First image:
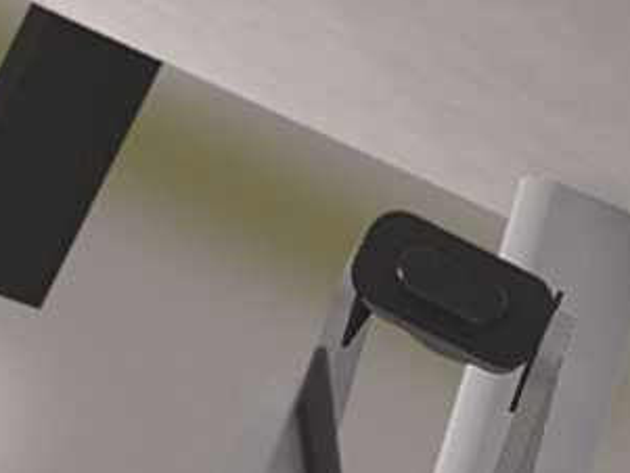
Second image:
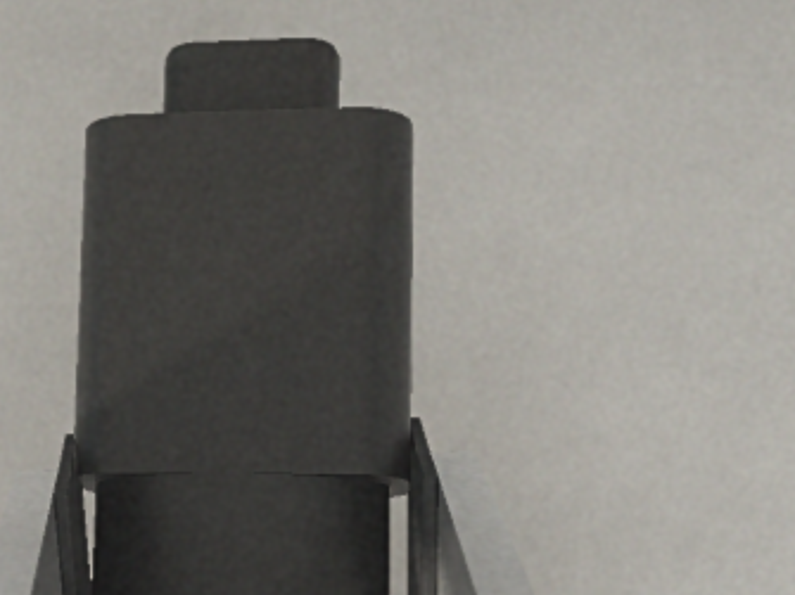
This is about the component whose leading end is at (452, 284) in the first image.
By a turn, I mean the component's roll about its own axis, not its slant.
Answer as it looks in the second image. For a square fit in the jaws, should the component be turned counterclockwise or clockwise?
clockwise
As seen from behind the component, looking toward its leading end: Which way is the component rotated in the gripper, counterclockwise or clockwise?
counterclockwise
